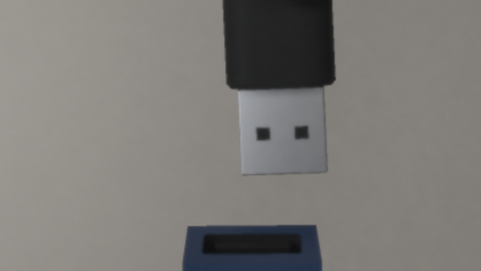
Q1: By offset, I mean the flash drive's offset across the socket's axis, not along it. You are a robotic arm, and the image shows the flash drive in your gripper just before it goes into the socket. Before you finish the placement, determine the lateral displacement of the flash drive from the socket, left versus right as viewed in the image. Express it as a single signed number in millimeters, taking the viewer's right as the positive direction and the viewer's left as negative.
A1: +4.4 mm

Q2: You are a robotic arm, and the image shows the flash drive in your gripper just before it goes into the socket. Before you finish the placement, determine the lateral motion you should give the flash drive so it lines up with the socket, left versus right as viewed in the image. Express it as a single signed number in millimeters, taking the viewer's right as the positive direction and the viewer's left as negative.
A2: -4.4 mm

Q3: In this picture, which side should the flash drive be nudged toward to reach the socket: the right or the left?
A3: It should be nudged toward the left.

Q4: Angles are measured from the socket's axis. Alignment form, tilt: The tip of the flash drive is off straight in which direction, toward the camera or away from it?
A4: The tip is off straight by 15° toward the camera.

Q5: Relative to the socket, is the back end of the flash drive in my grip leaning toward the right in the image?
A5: No

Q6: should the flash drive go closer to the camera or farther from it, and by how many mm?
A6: closer to the camera, 11.7 mm

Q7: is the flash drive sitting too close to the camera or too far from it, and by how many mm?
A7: too far from the camera, 11.7 mm
